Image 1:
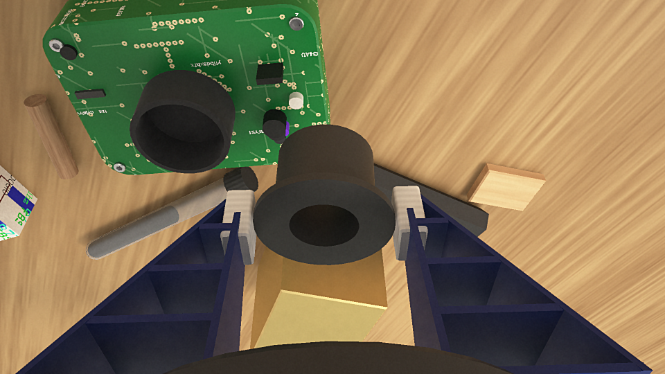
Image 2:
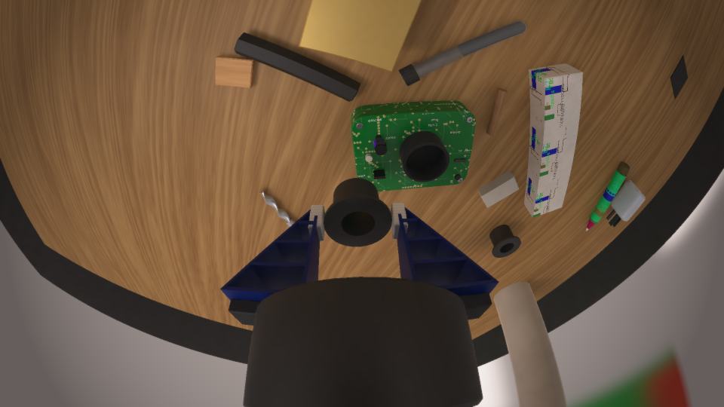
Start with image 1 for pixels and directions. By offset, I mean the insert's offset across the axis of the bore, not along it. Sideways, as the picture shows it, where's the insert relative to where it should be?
Too far right

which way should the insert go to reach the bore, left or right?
left

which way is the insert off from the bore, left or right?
right

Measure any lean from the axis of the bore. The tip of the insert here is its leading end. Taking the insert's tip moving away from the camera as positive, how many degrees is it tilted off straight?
-4°

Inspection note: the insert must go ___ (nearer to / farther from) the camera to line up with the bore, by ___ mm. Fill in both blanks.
Farther from, 17.6 mm
